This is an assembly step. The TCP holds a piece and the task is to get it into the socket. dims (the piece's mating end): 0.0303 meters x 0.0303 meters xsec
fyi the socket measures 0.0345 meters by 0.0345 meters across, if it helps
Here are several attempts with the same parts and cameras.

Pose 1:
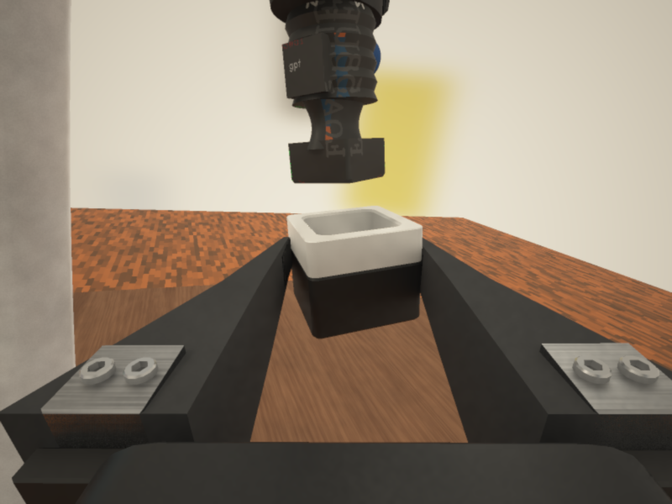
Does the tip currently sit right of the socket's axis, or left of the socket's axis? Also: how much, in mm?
Left, 3.3 mm

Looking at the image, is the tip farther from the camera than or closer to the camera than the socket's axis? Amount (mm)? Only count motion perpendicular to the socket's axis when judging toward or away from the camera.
Farther, 4.5 mm
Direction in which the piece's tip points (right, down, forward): [0.06, 0.96, 0.28]
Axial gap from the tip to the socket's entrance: 16.9 mm

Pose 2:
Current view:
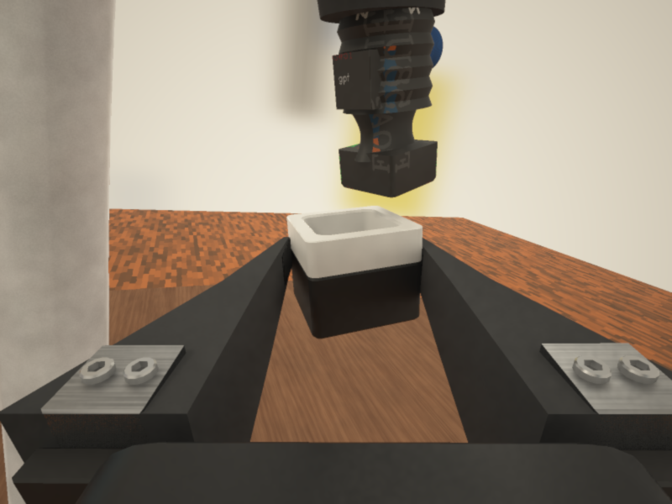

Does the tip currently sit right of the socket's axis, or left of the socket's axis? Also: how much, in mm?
Right, 17.3 mm

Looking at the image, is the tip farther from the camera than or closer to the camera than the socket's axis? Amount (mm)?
Farther, 7.4 mm
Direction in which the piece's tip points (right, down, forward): [0.09, 0.89, 0.45]
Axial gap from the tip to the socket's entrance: 14.2 mm

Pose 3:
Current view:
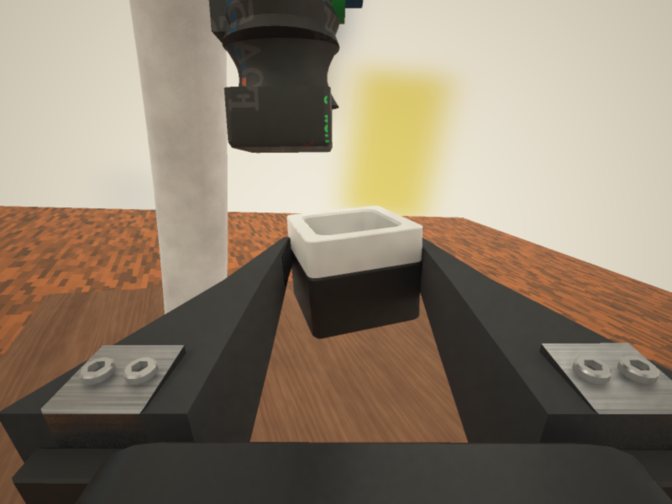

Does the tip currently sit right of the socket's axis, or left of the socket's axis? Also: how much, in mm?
Left, 21.8 mm

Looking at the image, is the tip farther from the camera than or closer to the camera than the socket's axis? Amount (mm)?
Closer, 26.2 mm
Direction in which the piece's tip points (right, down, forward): [0.01, 0.98, 0.22]
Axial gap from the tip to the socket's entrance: 31.6 mm

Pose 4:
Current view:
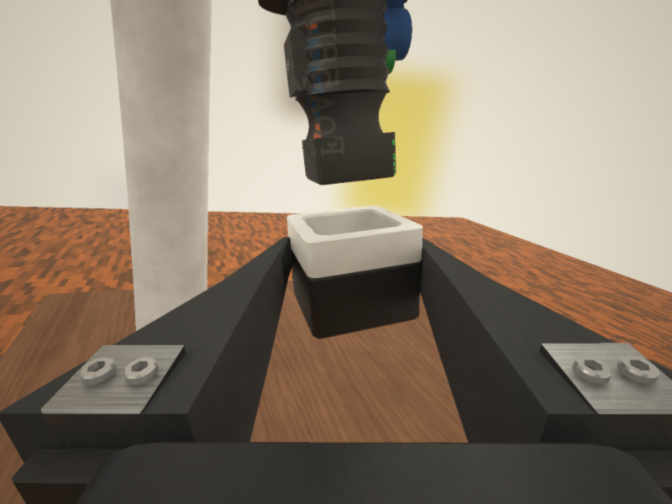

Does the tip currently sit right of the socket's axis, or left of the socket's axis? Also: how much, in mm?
Right, 0.4 mm

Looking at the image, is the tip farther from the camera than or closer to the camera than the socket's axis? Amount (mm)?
Closer, 4.0 mm
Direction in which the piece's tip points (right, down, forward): [0.08, 0.95, 0.31]
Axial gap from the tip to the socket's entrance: 18.7 mm

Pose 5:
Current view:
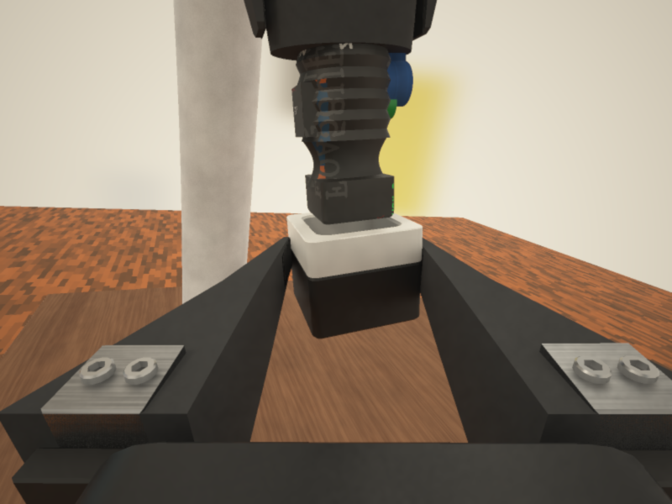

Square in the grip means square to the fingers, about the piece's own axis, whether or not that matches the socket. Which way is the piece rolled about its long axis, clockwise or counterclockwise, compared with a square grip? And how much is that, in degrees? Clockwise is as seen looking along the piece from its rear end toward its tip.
0 degrees

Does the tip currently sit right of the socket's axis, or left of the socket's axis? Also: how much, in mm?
0.0 mm

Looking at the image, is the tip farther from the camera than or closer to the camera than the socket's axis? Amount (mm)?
0.0 mm
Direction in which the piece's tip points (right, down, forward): [0.05, 0.94, 0.33]
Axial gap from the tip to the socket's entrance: 3.1 mm

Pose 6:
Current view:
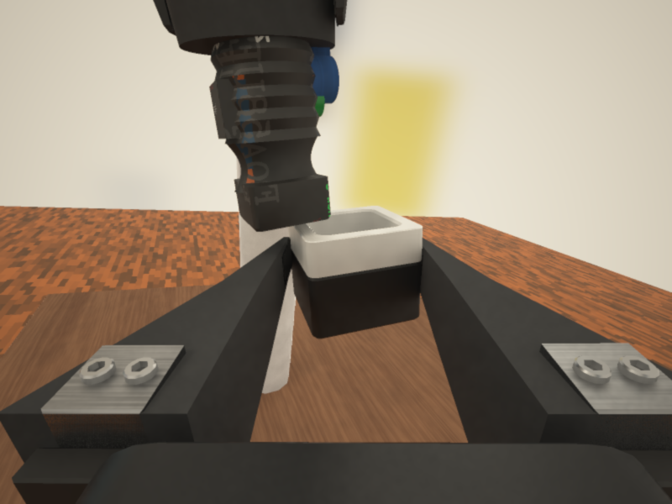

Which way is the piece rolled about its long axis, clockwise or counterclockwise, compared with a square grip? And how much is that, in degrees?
Counterclockwise, 28 degrees

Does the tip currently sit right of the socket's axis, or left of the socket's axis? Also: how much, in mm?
Left, 27.0 mm

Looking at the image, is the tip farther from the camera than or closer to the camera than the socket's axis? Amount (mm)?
Closer, 6.9 mm
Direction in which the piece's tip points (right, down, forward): [0.07, 0.94, 0.34]
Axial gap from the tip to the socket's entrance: 4.4 mm
